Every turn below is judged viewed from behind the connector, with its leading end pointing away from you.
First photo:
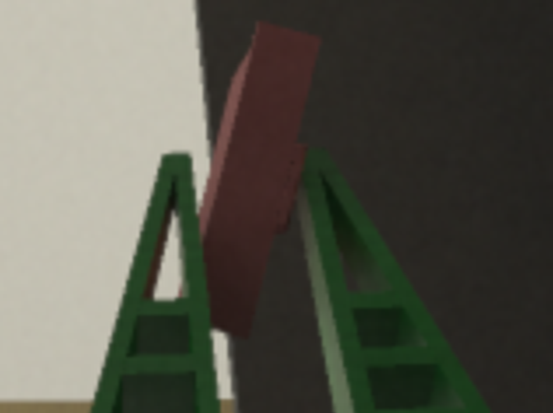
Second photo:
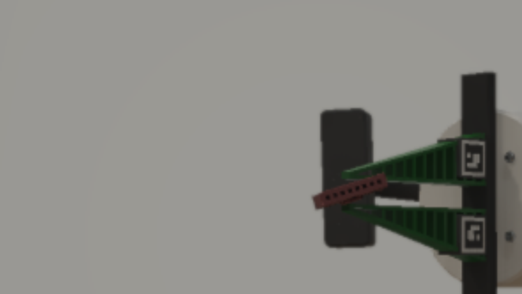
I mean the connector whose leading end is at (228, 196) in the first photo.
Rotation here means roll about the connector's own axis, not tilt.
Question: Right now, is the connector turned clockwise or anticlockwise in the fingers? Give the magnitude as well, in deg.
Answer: clockwise, 17°
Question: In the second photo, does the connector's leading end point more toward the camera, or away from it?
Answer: toward
